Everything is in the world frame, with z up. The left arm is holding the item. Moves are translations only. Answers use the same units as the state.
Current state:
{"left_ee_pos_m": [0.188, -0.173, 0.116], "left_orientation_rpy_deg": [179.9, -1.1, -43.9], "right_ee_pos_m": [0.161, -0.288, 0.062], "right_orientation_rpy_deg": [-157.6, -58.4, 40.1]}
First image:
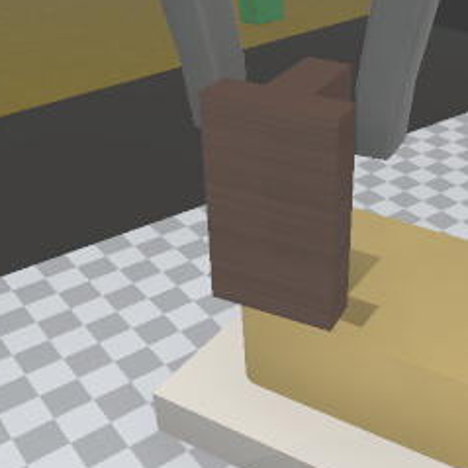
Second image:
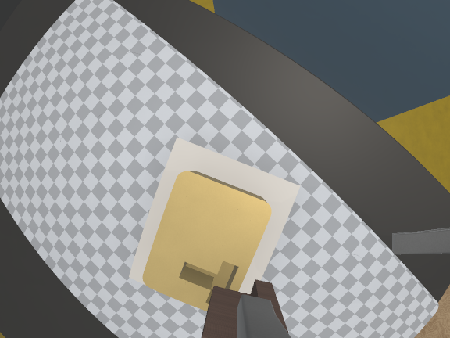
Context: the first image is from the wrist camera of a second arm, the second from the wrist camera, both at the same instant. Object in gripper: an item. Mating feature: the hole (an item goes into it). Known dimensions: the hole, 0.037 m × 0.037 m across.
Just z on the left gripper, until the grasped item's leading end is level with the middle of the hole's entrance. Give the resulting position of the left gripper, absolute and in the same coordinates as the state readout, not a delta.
[0.188, -0.173, 0.100]

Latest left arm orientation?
[179.9, -1.1, -43.9]

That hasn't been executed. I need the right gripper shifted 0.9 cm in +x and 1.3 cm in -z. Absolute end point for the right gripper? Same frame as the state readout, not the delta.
[0.170, -0.288, 0.049]
